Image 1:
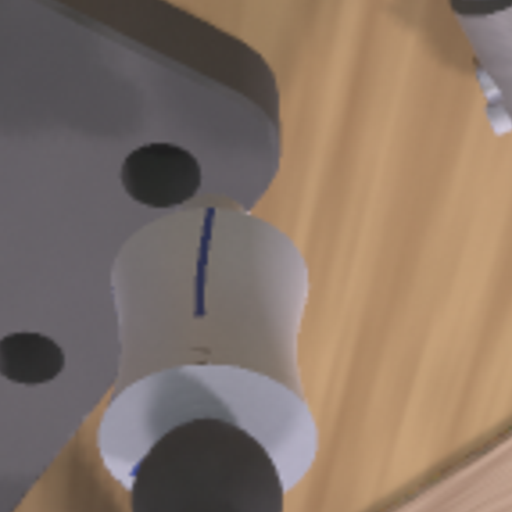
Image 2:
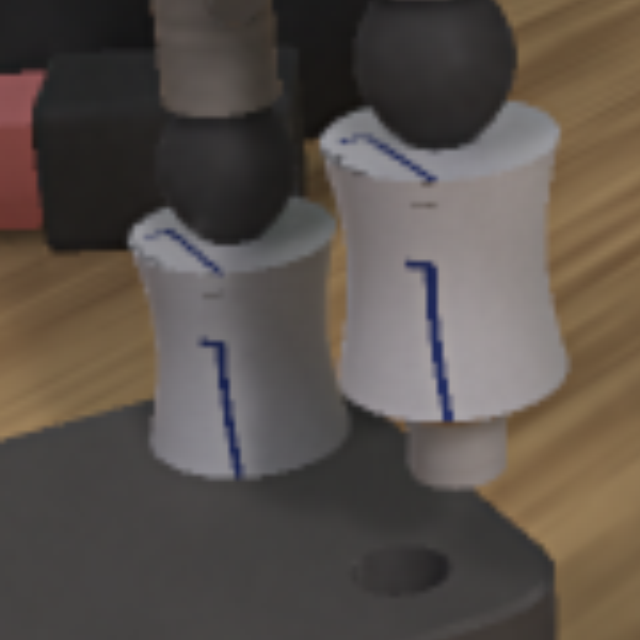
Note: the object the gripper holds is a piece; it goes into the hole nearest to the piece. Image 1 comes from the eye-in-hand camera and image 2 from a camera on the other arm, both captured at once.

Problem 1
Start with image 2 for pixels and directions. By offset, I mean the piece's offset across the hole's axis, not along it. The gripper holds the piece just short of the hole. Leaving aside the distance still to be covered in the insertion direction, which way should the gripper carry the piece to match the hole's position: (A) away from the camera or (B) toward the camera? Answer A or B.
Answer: A
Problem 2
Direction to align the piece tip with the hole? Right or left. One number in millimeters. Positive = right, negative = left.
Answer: -5.1
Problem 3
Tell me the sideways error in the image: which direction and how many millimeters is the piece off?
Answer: Right, 5.1 mm
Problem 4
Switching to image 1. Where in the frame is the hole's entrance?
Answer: (160, 175)
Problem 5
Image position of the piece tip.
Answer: (210, 224)
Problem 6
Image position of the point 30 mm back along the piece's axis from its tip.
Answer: (207, 461)
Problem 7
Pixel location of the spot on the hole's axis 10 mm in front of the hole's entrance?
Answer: (157, 240)
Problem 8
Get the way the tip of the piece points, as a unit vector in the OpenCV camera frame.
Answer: [0.01, -0.70, 0.72]
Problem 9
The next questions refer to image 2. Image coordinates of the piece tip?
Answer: (458, 466)
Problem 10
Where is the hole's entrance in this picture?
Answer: (400, 570)
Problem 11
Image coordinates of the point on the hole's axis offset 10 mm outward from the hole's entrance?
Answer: (393, 460)
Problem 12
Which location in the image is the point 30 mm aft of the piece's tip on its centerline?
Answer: (438, 109)
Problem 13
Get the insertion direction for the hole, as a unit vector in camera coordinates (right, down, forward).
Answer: [0.03, 0.92, 0.38]
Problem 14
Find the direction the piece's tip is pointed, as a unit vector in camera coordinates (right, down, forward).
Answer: [0.03, 0.92, 0.39]
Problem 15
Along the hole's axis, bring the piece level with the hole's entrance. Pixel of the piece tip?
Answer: (464, 573)
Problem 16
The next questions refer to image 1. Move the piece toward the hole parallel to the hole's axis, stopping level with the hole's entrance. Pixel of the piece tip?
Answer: (211, 162)
